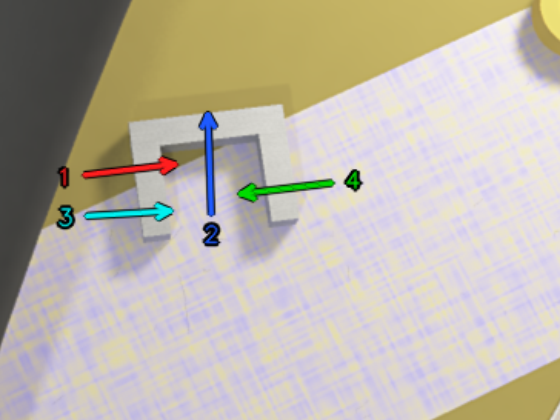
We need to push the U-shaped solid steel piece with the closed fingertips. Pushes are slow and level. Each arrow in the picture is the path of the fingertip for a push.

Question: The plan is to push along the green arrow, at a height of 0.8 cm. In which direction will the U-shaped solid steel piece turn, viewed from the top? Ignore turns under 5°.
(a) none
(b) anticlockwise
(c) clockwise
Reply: c
